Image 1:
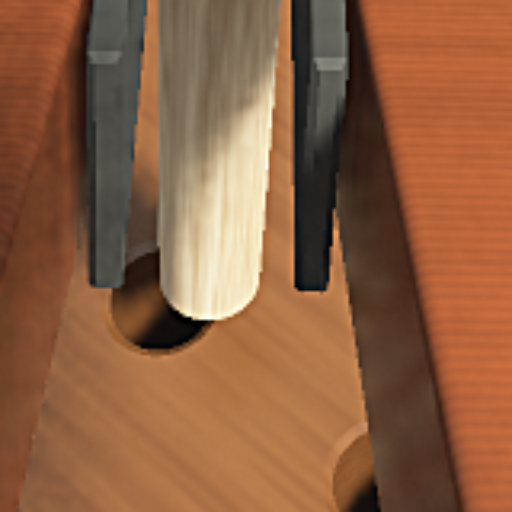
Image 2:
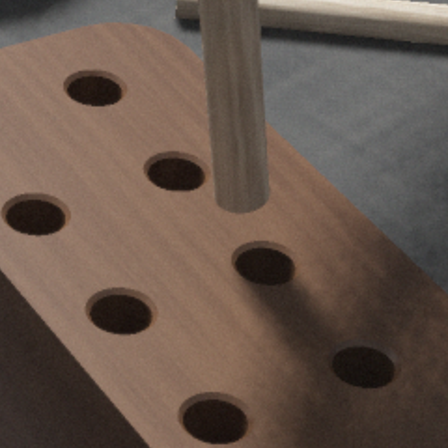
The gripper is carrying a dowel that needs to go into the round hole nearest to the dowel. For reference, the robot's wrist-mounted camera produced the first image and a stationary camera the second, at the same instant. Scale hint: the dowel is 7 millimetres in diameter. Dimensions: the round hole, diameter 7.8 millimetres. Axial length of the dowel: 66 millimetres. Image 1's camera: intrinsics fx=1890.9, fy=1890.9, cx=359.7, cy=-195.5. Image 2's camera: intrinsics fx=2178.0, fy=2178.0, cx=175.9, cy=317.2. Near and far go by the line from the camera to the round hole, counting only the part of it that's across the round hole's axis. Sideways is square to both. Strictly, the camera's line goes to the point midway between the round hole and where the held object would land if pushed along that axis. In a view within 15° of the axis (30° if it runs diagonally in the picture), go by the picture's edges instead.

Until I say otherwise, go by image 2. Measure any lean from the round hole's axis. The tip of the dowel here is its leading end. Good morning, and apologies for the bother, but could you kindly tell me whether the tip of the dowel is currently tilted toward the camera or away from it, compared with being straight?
Away
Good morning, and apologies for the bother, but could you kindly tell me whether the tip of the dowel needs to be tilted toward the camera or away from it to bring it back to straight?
Toward
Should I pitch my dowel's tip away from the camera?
No.
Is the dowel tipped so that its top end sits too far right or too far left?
left
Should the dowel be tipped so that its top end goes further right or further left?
right
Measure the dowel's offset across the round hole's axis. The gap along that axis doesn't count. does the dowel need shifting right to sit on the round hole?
yes
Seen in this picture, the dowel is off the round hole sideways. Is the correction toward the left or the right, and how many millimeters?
Toward the right, 4 mm
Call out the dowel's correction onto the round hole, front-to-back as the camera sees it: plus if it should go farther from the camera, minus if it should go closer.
-3 mm
